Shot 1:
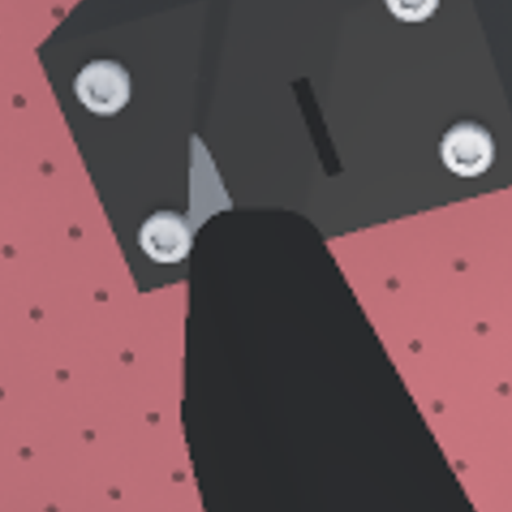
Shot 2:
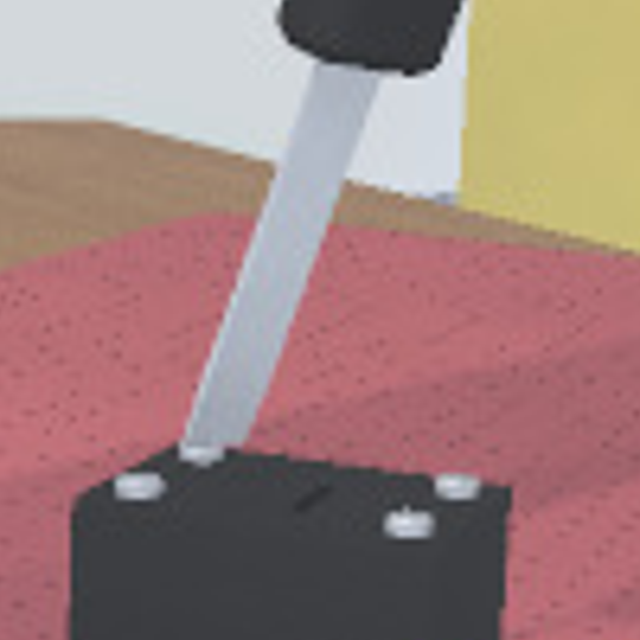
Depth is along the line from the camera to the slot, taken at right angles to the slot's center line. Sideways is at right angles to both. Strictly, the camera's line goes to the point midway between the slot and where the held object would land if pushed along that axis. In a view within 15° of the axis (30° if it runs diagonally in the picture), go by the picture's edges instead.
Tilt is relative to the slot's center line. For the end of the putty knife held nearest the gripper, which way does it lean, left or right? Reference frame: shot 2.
right
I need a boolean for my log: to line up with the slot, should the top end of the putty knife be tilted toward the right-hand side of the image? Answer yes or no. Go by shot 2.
no
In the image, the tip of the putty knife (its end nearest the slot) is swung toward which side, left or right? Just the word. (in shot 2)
left
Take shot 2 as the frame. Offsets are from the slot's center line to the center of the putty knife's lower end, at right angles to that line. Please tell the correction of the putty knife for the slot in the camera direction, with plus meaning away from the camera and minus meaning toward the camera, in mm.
-4.7 mm
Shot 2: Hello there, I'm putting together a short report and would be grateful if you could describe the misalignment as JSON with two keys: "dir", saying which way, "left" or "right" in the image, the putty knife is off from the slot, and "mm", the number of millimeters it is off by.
{"dir": "left", "mm": 12.1}
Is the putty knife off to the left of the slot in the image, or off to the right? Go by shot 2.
It's off to the left.
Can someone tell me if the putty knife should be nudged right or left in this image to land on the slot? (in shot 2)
It should be nudged right.
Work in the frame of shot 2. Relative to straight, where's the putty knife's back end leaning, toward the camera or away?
It's leaning toward the camera.
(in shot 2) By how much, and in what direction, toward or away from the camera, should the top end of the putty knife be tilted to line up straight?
6° away from the camera
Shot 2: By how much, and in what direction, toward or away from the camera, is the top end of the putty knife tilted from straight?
6° toward the camera
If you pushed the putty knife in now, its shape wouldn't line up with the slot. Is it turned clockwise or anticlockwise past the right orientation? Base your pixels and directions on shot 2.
It's turned clockwise past it.
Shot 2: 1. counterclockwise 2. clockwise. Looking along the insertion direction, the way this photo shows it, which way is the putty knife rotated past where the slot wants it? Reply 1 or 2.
2
